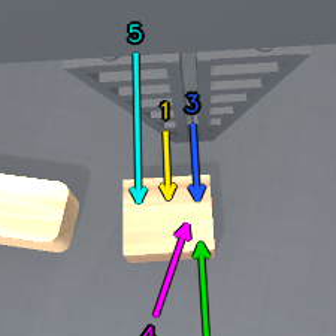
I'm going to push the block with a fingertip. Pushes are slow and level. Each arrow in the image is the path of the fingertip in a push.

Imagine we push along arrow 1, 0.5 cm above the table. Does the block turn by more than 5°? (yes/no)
no
